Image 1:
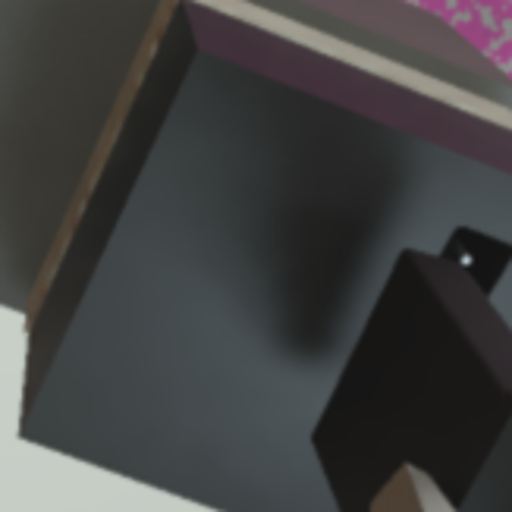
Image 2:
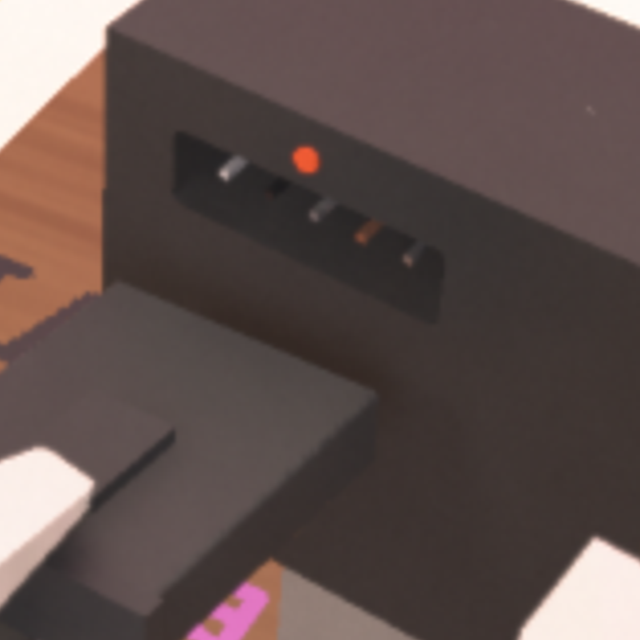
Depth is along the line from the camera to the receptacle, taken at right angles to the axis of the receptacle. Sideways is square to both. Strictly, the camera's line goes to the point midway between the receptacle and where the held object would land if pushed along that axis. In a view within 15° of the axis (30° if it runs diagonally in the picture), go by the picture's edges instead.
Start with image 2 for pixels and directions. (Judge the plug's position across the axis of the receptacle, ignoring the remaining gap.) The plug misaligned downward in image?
Yes

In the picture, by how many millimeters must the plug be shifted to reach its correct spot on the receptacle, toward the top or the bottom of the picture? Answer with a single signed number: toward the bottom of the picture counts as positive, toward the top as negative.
-5 mm

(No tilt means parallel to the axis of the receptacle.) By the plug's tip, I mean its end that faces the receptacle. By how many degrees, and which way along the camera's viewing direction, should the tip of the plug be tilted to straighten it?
3.5° toward the camera

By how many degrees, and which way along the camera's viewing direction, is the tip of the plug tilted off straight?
3.5° away from the camera

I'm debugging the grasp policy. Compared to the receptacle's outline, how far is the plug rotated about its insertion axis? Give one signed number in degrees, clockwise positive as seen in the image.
-4.0°

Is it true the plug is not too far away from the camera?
No

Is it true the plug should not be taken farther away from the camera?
Yes

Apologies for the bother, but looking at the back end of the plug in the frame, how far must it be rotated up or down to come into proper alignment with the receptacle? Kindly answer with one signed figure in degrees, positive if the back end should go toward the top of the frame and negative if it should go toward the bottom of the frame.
-2.0°

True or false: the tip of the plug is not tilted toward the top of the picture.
True

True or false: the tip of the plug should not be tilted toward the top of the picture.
False
